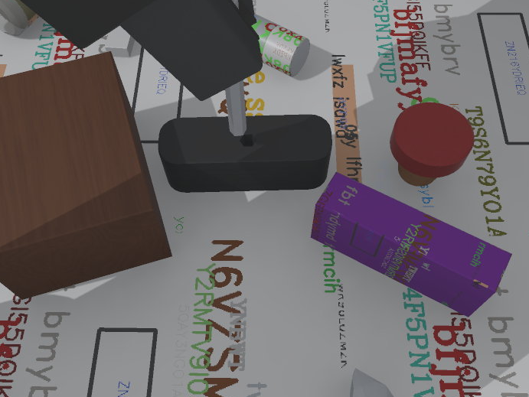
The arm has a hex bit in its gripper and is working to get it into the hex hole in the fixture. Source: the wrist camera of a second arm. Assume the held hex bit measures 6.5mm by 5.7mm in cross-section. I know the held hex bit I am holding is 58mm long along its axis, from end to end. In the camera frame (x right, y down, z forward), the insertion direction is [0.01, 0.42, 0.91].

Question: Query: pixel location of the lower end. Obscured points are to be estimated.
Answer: (238, 130)

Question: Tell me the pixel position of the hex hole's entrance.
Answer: (247, 140)

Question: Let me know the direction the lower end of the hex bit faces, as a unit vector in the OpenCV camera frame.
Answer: [0.01, 0.42, 0.91]

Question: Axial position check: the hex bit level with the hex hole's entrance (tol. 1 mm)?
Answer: no

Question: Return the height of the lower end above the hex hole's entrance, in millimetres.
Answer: 8.6 mm

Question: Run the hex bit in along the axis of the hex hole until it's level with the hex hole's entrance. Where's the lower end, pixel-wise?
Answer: (239, 144)

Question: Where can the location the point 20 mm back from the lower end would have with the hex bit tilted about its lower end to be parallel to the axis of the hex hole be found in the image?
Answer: (234, 93)

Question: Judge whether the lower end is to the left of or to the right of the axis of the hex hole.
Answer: left

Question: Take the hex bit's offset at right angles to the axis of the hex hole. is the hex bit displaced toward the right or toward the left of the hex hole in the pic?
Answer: toward the left

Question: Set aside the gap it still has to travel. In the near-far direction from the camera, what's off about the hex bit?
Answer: It's too near the camera.
